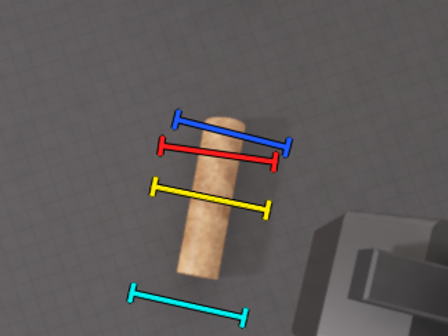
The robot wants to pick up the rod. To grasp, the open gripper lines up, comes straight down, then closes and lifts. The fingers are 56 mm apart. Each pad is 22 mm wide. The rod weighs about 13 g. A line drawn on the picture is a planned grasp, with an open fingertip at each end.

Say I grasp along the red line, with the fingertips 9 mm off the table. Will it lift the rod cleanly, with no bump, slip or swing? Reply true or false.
true
